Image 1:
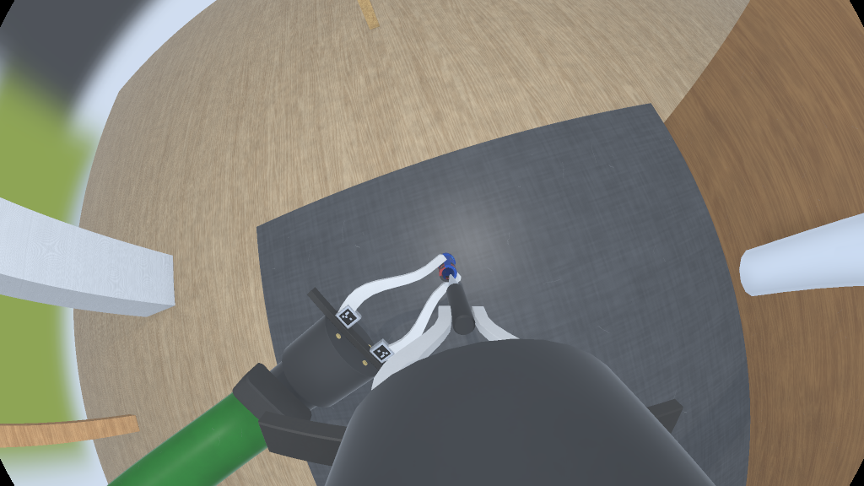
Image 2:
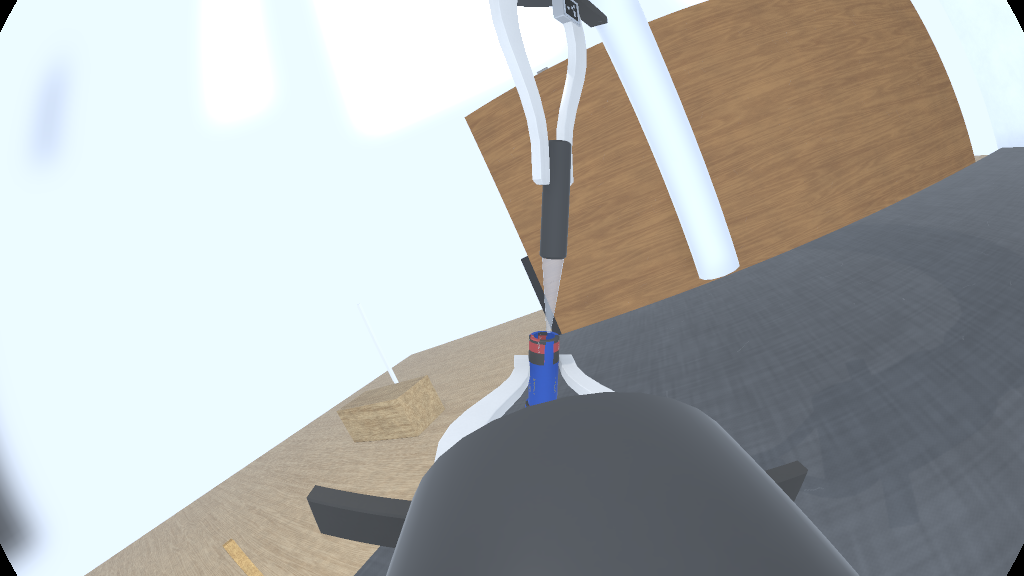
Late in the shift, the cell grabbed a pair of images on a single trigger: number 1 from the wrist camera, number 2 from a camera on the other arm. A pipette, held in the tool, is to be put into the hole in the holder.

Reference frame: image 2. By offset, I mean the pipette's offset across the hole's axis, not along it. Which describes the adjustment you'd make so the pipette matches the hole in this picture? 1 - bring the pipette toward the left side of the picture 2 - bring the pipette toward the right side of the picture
1

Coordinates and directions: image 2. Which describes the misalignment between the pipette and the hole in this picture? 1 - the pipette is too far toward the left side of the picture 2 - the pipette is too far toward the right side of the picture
2

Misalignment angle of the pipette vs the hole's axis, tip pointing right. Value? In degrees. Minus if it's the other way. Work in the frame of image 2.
-2.4

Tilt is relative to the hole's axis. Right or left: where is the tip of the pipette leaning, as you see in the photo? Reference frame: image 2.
left

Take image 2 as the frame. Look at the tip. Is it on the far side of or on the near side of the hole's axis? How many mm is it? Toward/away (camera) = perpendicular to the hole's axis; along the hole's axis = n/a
far side, 1 mm
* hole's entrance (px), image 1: (448, 273)
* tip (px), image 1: (450, 275)
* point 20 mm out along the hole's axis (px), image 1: (449, 281)
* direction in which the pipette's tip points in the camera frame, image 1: [-0.02, -0.20, 0.98]
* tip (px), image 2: (548, 332)
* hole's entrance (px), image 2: (544, 335)
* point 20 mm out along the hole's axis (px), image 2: (545, 294)
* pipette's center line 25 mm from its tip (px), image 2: (551, 280)
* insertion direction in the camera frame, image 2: [0.01, 0.98, 0.22]
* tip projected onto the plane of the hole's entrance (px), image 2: (548, 334)
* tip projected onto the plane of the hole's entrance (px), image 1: (450, 274)

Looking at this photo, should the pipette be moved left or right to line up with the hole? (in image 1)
It should be moved left.

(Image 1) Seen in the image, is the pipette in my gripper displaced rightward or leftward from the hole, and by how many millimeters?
Rightward, 2 mm
